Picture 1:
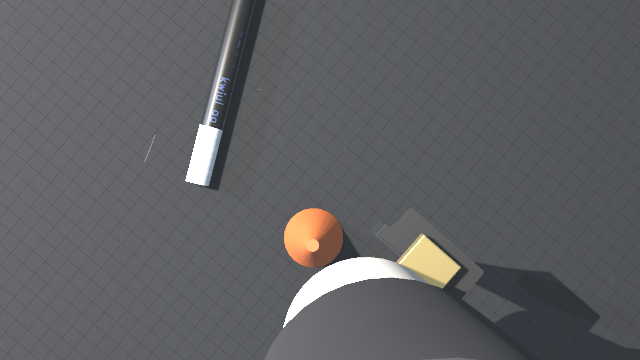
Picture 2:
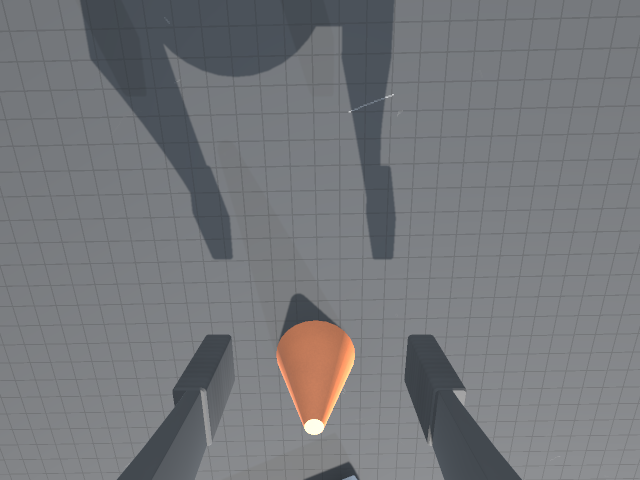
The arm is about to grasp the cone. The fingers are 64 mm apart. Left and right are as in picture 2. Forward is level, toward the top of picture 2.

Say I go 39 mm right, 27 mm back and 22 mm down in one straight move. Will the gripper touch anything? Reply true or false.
true
